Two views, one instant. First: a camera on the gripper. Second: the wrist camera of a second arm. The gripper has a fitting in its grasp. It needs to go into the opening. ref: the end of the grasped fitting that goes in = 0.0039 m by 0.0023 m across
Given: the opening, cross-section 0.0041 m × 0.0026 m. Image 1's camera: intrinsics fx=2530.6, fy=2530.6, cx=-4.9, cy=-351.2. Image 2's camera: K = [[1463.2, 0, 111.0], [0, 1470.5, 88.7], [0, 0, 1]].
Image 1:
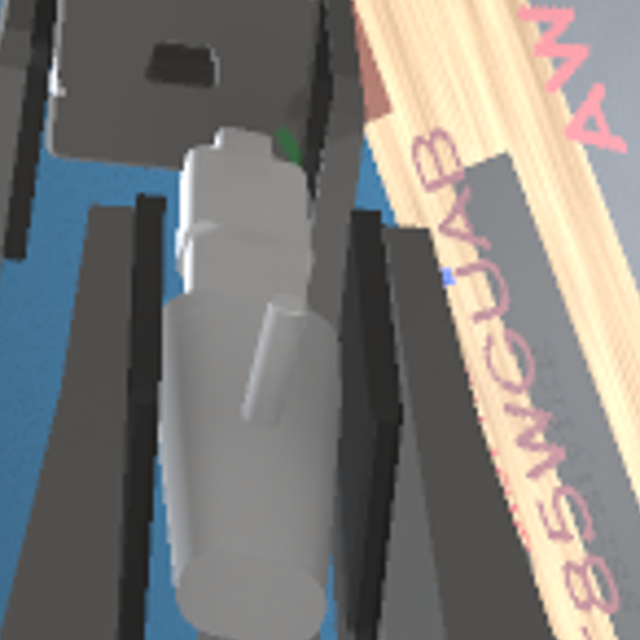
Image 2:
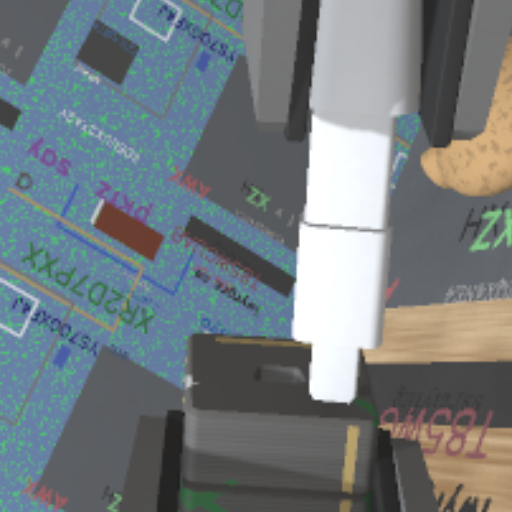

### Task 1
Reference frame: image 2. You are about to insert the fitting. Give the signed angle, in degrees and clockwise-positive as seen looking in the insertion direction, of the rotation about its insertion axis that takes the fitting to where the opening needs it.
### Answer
-7°
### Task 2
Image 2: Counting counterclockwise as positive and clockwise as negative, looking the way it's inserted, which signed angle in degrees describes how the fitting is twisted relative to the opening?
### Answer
-7°
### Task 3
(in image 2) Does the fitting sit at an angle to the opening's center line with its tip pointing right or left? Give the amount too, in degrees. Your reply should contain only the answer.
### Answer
1 deg right
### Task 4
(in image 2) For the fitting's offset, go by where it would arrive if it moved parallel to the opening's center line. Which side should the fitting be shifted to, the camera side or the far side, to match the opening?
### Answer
The far side, 3.9 mm.
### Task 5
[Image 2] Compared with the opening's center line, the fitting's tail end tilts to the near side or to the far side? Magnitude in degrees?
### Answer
0 deg
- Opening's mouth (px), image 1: (182, 65)
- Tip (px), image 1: (242, 144)
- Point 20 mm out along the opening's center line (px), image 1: (182, 215)
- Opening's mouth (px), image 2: (279, 374)
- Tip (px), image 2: (332, 395)
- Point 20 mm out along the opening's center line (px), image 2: (298, 155)
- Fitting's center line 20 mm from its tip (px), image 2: (350, 169)
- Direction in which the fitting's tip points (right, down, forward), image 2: [-0.03, 0.95, 0.30]
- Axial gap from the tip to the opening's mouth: 0.7 mm
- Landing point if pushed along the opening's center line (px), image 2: (331, 403)
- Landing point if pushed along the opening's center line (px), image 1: (242, 139)
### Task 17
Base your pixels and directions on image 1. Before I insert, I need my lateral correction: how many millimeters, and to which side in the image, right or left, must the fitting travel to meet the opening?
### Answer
3.5 mm, left
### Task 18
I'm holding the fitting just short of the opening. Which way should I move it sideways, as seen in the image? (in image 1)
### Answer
Left.
